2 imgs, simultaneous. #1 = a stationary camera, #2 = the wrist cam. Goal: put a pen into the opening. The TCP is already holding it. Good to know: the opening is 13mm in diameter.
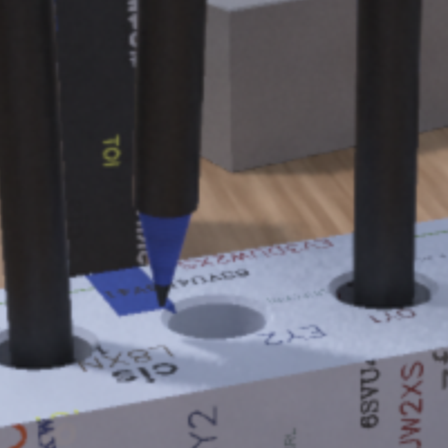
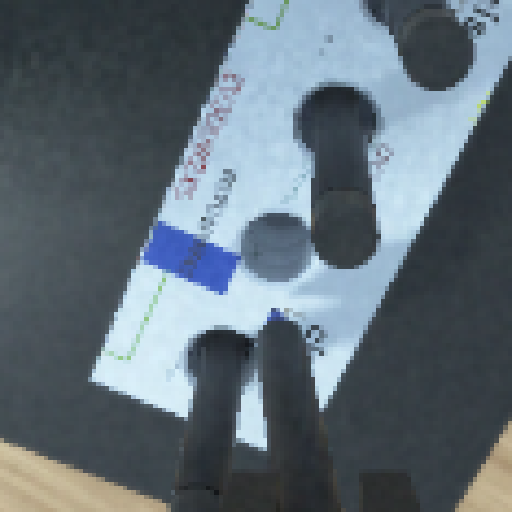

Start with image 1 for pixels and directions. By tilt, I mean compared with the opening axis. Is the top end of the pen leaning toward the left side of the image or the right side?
Right side
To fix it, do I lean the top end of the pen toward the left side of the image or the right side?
Left side
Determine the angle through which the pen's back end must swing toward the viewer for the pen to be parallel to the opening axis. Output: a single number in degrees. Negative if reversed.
-4
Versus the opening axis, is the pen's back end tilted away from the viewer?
No
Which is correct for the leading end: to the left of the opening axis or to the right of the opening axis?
Left
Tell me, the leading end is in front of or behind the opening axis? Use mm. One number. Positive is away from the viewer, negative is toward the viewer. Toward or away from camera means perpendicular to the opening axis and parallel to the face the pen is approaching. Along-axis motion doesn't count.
-6.3
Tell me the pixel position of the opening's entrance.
(216,316)
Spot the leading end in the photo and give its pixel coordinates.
(161,305)
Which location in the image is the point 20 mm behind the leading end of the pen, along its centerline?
(166,159)
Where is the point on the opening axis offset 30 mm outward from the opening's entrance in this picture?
(212,93)
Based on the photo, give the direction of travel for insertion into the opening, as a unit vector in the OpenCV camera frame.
[0.03, 0.89, 0.45]
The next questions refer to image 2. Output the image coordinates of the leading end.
(274,309)
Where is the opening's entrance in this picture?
(277,249)
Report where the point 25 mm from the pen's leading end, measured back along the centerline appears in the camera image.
(285,370)
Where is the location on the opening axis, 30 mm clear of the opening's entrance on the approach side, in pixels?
(271,315)
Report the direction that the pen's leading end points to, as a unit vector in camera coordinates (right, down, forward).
[-0.10, -0.43, 0.90]
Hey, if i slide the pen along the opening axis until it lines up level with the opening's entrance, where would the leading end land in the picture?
(275,299)
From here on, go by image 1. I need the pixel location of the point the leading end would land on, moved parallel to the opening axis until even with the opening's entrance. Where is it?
(163,337)
